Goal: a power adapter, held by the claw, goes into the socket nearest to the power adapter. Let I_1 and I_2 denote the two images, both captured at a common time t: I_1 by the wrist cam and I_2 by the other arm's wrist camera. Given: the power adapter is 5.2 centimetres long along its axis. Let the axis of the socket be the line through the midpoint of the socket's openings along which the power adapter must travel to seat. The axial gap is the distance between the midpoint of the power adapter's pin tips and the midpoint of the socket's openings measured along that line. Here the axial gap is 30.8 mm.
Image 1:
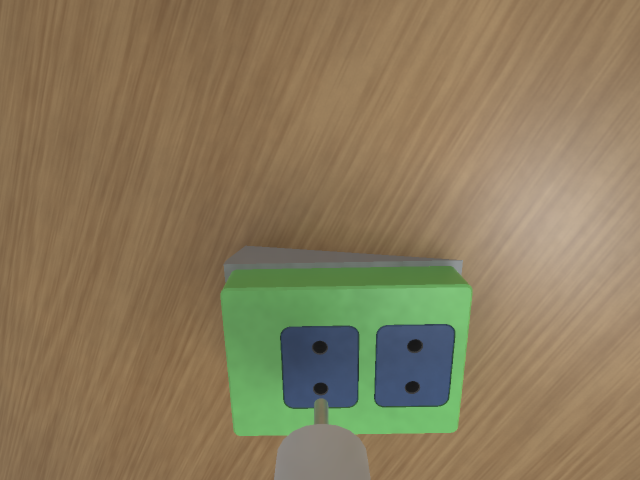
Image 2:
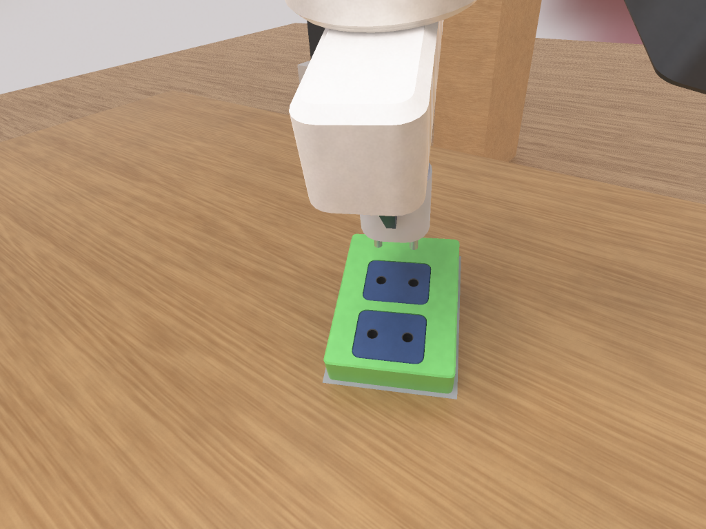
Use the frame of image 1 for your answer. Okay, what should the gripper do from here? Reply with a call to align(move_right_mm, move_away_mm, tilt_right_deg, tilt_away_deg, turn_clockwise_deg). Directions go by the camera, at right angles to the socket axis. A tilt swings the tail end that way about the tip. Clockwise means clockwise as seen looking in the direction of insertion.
align(-0.1, 0.1, 0, 0, 0)
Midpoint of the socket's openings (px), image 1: (320, 368)
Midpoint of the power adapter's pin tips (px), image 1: (321, 427)
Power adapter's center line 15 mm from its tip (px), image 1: (322, 467)
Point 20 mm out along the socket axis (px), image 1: (320, 404)
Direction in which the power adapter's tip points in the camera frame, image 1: [0.00, -0.29, 0.96]
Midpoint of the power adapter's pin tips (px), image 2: (396, 246)
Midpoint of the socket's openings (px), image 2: (397, 281)
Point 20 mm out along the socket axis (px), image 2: (396, 259)
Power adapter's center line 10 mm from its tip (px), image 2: (395, 233)
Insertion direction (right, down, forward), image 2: [0.11, 0.64, 0.76]
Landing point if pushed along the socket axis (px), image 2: (397, 281)
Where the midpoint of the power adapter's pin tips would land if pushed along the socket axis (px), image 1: (320, 368)
